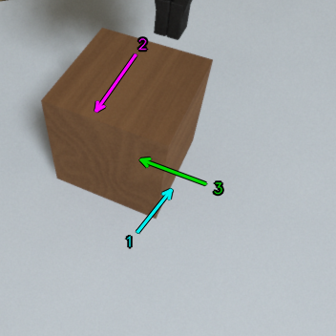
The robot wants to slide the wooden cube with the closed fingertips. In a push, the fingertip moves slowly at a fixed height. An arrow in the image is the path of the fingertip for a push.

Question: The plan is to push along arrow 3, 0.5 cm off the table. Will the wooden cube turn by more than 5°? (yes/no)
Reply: no
